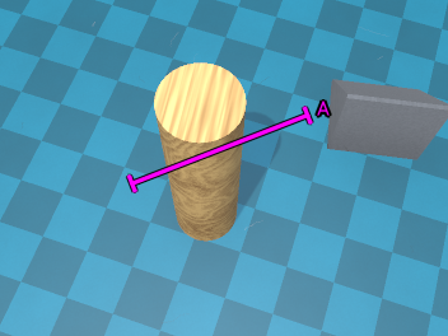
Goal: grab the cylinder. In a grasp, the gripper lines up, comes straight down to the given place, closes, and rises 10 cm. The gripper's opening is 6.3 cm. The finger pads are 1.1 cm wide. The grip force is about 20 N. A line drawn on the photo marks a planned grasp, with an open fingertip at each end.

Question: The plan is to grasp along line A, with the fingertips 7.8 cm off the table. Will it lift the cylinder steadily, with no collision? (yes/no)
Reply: yes
